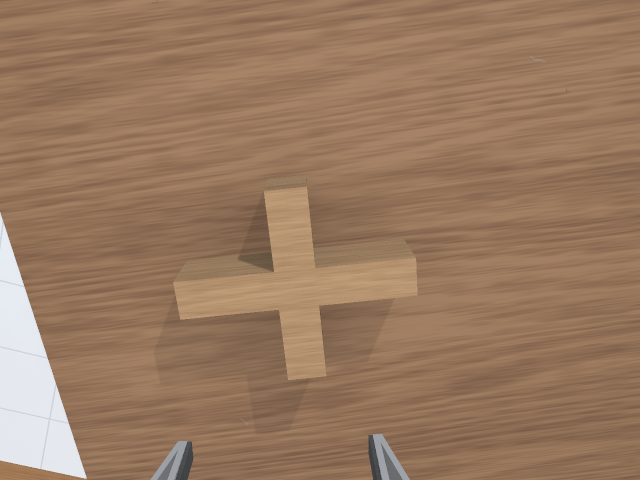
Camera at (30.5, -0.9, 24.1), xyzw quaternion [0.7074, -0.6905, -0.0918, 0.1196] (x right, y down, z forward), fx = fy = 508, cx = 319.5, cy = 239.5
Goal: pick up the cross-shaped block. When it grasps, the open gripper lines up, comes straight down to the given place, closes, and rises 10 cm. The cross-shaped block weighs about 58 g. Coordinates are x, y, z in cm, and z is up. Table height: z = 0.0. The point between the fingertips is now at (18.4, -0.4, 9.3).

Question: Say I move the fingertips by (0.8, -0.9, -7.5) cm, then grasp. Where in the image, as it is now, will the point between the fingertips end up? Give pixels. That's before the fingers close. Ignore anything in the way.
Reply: (304, 327)

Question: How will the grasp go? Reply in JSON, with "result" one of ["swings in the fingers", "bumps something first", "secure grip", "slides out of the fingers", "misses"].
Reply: {"result": "secure grip"}
